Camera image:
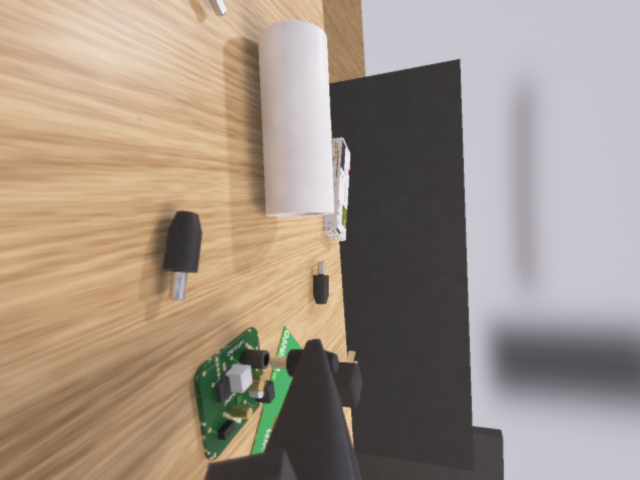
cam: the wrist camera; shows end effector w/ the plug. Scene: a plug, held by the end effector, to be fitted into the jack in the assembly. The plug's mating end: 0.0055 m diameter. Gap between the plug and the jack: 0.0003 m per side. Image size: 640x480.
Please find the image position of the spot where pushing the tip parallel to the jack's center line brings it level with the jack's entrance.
(266, 362)
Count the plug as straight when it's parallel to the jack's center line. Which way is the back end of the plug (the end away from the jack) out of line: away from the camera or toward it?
Toward it
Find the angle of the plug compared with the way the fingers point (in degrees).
72°
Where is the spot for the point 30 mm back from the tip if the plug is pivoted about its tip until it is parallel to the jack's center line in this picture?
(331, 367)
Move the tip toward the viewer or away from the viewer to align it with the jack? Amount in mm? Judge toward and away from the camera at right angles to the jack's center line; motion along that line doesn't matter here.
Toward, 0.8 mm
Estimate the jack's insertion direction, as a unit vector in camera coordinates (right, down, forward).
[-0.94, 0.04, 0.33]
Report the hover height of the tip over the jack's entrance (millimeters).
2.8 mm
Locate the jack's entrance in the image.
(266, 359)
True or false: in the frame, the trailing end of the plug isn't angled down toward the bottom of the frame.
True
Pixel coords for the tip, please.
(271, 362)
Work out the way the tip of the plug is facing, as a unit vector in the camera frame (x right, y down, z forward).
[-0.92, 0.12, 0.38]
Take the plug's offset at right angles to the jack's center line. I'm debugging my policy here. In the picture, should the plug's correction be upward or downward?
Upward
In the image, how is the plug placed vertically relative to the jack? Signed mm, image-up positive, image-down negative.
-1.0 mm
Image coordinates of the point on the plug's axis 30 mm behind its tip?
(329, 363)
